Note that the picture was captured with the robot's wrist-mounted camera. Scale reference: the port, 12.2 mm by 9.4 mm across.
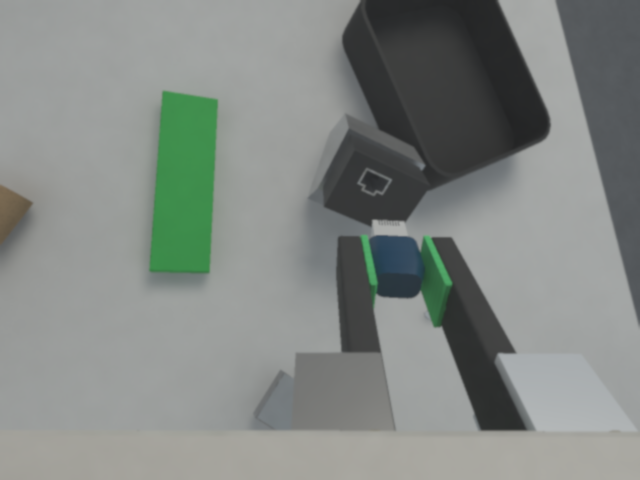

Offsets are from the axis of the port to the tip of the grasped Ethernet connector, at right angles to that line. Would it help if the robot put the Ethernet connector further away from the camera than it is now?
Yes
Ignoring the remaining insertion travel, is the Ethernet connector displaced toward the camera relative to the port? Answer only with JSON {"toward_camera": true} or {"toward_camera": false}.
{"toward_camera": true}
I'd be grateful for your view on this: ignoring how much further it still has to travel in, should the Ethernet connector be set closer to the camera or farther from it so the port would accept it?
farther
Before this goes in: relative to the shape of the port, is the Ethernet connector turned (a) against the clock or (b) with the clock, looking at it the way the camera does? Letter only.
a
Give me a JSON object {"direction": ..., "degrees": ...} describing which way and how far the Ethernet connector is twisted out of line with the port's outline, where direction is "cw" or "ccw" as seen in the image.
{"direction": "ccw", "degrees": 24}
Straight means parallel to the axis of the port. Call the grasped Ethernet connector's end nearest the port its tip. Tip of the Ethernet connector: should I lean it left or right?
Left.
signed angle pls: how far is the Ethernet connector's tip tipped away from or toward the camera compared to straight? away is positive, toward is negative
+3°
